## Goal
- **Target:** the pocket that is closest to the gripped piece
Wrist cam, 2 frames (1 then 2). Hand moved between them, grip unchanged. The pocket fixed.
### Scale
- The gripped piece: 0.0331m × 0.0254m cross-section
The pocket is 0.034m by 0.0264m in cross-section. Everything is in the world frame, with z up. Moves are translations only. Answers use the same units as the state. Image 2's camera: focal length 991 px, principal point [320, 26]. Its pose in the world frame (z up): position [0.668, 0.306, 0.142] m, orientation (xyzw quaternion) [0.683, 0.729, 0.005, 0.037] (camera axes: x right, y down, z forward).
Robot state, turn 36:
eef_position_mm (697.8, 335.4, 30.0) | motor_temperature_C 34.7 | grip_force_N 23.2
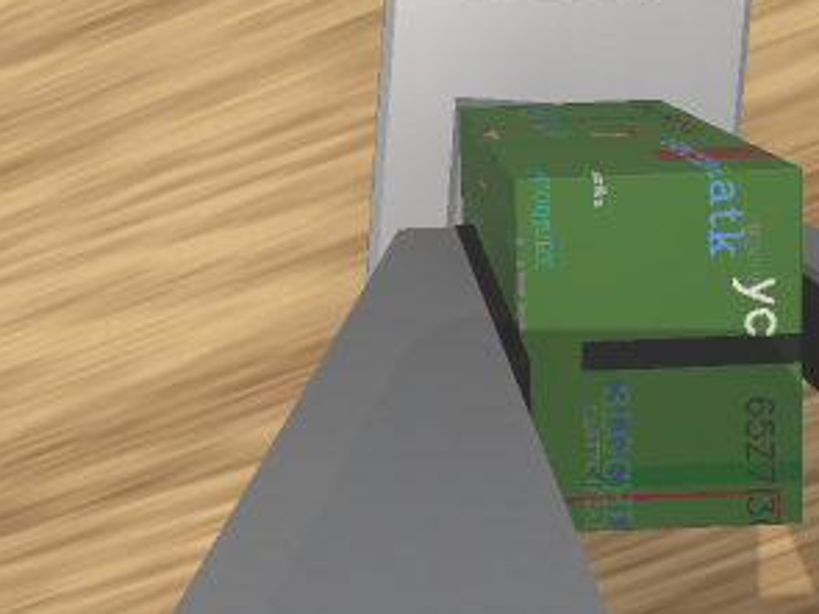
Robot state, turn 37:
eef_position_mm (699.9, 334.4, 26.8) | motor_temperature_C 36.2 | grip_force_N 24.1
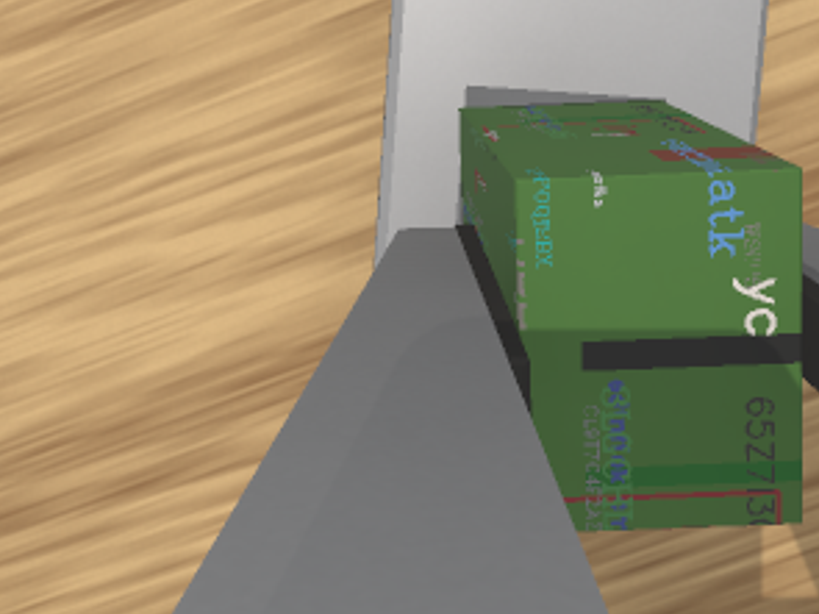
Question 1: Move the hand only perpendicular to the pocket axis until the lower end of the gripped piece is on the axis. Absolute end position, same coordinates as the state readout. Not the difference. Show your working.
Now at (699.9, 334.4, 26.8)
Move by (-0.3, 0.2, 0.0)
x: 699.9 - 0.3 = 699.6
y: 334.4 + 0.2 = 334.6
z: 26.8 + 0.0 = 26.8
So: (699.6, 334.6, 26.8)
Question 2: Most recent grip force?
24.1 N
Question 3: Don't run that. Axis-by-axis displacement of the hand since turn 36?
(2.1, -1.0, -3.2)
